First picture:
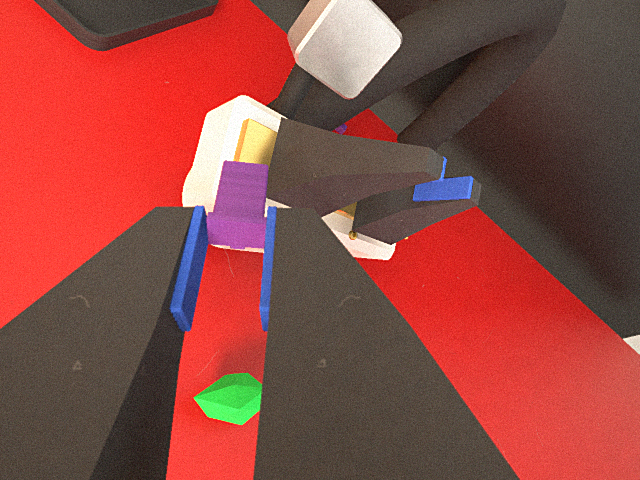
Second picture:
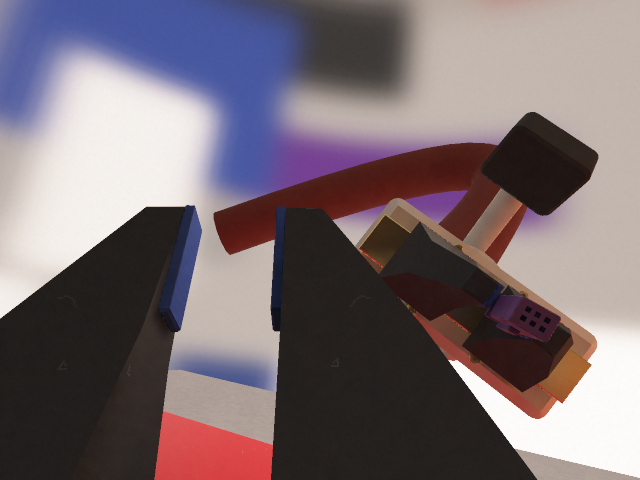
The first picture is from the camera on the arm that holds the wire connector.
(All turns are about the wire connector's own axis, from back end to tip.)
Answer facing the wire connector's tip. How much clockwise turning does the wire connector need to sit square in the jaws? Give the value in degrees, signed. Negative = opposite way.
6.8

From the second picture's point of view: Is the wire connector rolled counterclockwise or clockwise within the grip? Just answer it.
Counterclockwise

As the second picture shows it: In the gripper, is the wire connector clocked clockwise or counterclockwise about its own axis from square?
Counterclockwise

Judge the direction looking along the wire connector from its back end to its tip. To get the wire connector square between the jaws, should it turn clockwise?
No
